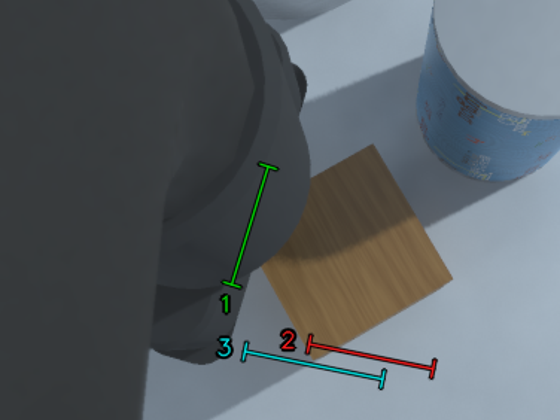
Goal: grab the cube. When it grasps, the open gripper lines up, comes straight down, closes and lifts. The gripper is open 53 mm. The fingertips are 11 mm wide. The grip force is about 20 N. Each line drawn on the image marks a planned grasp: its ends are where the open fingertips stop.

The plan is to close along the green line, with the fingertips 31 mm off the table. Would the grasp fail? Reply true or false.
true
